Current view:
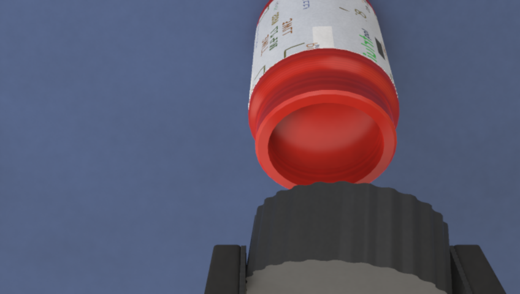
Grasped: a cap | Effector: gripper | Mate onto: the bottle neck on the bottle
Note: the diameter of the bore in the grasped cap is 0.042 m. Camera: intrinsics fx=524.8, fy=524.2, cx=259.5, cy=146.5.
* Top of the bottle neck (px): [325, 149]
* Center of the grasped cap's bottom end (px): [348, 230]
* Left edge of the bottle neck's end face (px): [258, 155]
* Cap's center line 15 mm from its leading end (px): [345, 288]
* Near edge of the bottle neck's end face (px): [319, 94]
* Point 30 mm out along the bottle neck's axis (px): [331, 230]
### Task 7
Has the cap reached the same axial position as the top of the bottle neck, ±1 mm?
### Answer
No
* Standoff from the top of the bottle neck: 28 mm
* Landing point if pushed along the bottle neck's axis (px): [340, 153]
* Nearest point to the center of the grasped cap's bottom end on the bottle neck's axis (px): [331, 225]
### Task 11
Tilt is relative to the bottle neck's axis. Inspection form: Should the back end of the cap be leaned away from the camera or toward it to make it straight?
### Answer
The back end should be leaned 13° toward the camera.
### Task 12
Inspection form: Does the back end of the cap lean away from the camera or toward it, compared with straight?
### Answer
The back end leans 13° away from the camera.
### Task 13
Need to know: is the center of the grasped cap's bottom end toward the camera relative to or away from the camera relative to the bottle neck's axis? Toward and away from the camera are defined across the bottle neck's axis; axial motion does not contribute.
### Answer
Away
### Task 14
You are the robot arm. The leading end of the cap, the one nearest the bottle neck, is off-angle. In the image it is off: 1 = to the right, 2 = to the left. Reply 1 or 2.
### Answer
1
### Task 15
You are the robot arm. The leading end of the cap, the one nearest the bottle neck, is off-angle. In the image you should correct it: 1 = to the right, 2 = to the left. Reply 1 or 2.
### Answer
2
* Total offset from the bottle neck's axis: 5 mm
